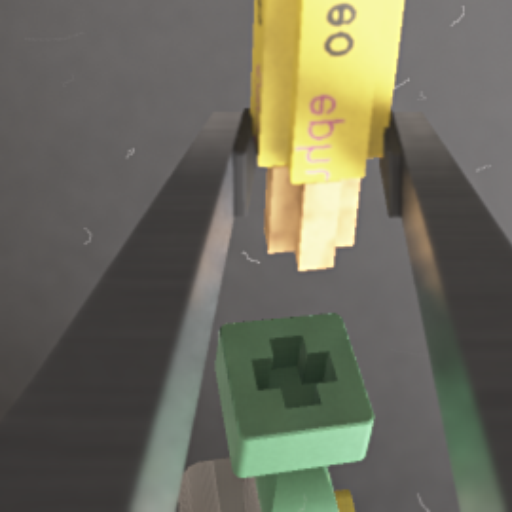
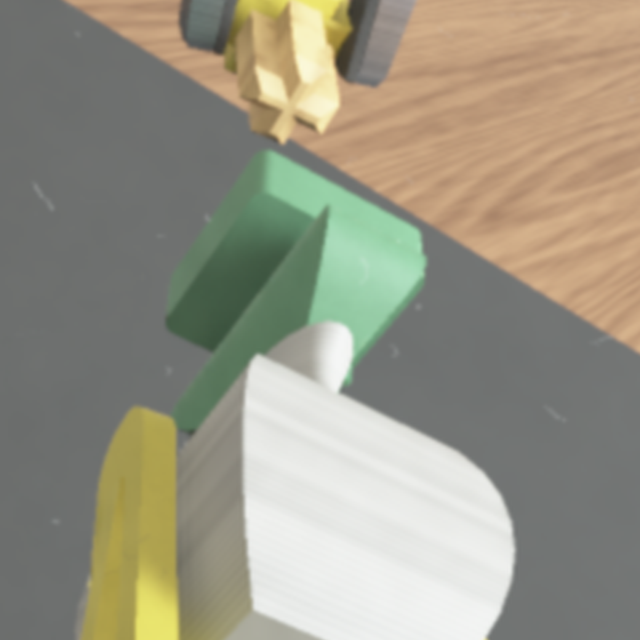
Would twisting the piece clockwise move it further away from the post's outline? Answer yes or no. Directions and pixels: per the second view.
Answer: Yes
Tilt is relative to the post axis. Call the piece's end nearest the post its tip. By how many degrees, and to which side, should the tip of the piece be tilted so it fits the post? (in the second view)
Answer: 3.7° to the left
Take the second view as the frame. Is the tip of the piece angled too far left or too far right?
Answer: Too far right
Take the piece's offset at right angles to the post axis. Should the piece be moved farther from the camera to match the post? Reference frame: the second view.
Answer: No
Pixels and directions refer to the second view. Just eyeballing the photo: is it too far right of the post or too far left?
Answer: It's too far left.
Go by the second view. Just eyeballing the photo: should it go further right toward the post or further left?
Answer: It should go further right.
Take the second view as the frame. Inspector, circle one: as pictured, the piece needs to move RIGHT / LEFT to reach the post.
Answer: Right
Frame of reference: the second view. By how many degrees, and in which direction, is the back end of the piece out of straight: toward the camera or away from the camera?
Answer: 2.2°, toward the camera
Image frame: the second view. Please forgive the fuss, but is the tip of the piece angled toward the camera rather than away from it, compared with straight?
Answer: No
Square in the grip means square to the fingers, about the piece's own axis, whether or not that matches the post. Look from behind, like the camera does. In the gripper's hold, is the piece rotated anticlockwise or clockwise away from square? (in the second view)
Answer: It's rotated clockwise by 3.4 degrees.
